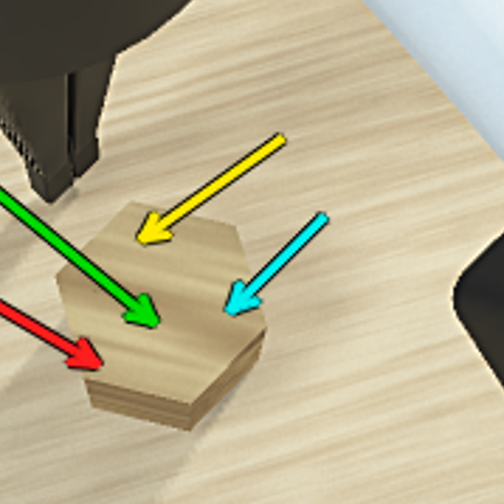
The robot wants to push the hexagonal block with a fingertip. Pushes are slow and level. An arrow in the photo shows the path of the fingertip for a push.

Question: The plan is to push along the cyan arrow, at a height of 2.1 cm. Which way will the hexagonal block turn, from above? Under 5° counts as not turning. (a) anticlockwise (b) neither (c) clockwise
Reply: c
